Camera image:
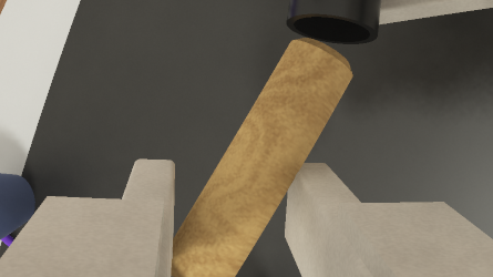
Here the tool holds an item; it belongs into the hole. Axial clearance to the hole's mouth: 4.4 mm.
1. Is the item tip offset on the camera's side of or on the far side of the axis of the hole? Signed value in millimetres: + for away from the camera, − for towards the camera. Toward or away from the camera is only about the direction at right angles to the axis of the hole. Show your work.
Tip at x=325, y=52, hole at x=331, y=30
Gap along the axis ≈ 4.4 mm
Pushed straight in, it lands at x=328, y=35
Its miss has a component of 5.6 px away from the camera
Scale that way ≈ 1.22 px/mm
Offset = 5.6 / 1.22 = 4.6 mm
=> 4.6
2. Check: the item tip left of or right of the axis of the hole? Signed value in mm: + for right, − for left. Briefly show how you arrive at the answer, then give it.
Tip at x=325, y=52, hole at x=331, y=30
Gap along the axis ≈ 4.4 mm
Pushed straight in, it lands at x=328, y=35
Its miss has a component of 3.1 px left
Scale that way ≈ 4.19 px/mm
Offset = 3.1 / 4.19 = 0.7 mm
=> -0.7
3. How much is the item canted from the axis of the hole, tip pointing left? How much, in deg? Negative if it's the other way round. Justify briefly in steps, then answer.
Tip at x=325, y=52
50 mm back along its center line: x=218, y=234
If it were straight, that would be at x=290, y=261
The difference has a component of 75.8 px left
At about 4.3 px/mm, that's 75.8 / 4.3 = 17.6 mm
Its tail end leans asin(17.6 / 50) = 21° that way, so its tip points right
=> -21
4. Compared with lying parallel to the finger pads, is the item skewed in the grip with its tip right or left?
Right
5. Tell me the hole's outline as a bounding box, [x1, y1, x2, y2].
[293, 16, 369, 42]
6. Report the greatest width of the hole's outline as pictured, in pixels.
77
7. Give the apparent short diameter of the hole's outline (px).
23
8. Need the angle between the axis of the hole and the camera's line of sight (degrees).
73
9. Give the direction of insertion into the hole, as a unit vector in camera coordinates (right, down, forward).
[0.18, -0.97, 0.13]
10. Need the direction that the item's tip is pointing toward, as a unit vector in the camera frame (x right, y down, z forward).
[0.52, -0.85, 0.06]
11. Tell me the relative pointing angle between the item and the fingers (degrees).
79
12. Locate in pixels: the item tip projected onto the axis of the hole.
x=329, y=47
